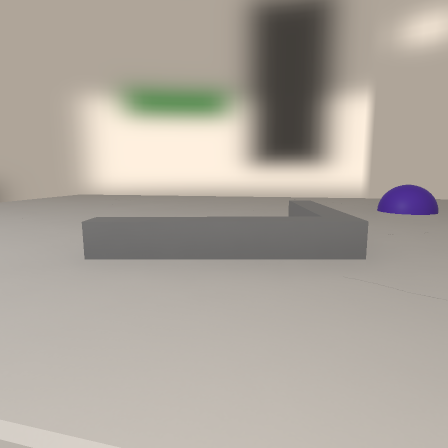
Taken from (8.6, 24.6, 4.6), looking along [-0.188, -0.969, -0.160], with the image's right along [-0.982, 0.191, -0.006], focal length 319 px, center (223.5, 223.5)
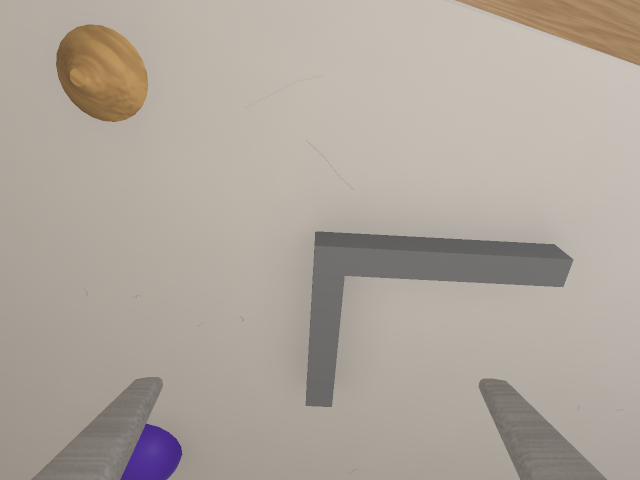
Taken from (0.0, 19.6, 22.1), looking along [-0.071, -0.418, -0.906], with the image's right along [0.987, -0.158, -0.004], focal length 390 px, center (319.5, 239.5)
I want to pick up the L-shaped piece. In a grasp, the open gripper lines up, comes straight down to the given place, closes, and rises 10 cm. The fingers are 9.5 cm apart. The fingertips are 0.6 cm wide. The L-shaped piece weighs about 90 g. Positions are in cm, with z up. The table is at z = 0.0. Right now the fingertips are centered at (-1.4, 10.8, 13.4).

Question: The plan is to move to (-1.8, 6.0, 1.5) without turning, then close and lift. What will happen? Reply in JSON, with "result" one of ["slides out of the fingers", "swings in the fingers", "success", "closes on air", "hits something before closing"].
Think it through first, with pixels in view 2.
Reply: Open fingertips: (250, 298) and (402, 298)
Their height above the table: 1.5 cm
Way in: clear.
The fingers overlap it by 0.5 cm from their tips.
Width at the pads: 1.8 cm
Once gripped, the pads press on it head-on.
Weight: about 90 g
Center of mass: (386, 293), 3.9 cm horizontally from the middle of where it's gripped
The pads can hold that.
Answer: {"result": "success"}
